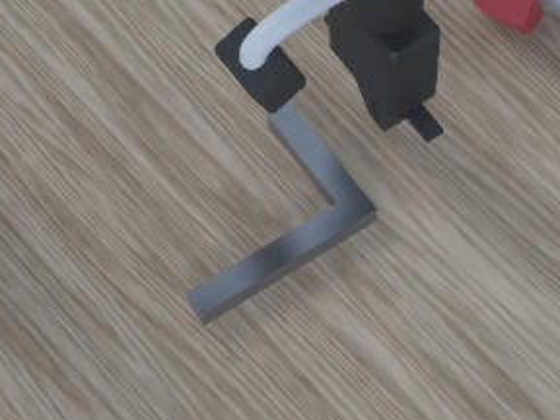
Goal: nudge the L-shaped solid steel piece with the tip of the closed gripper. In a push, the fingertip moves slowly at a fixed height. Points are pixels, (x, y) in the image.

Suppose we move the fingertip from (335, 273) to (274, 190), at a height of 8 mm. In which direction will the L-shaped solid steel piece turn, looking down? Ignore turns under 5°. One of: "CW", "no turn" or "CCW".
no turn
